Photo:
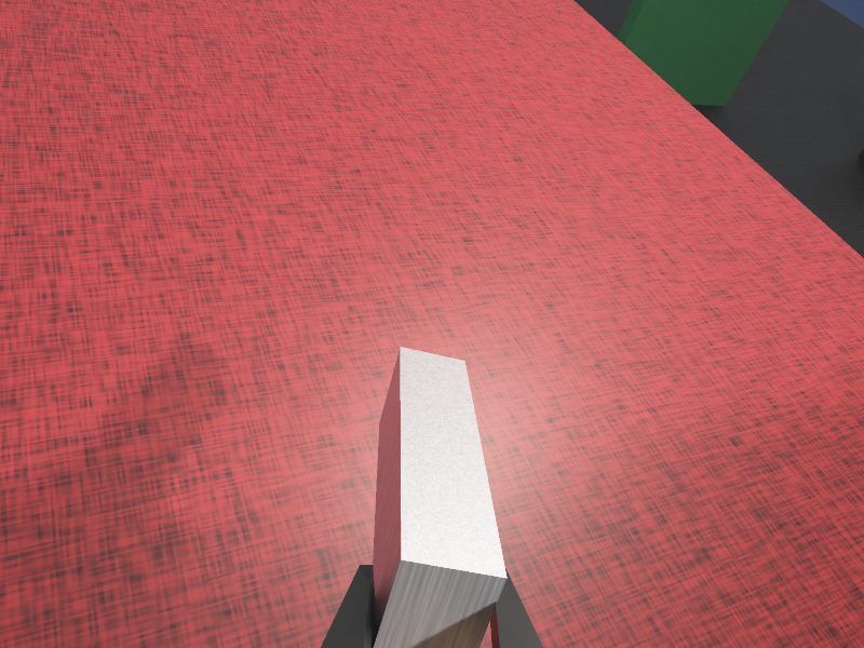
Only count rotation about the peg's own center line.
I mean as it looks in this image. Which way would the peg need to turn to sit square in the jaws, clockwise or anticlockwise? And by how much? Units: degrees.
15° anticlockwise
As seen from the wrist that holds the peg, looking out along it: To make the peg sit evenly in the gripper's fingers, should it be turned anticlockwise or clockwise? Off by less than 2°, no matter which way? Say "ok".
Anticlockwise
